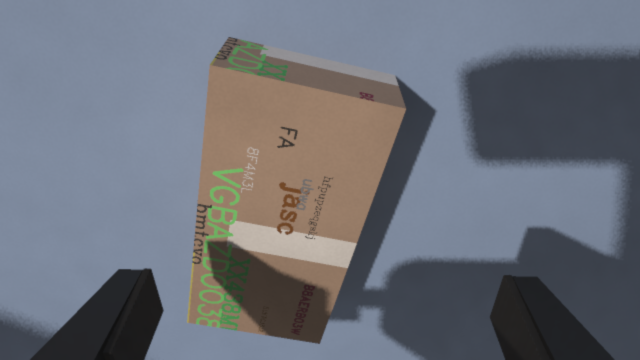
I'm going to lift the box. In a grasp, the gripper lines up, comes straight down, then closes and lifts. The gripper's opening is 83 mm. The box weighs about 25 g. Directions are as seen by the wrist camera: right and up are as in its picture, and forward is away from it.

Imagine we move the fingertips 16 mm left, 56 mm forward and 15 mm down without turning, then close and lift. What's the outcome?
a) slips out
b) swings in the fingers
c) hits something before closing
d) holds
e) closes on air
d
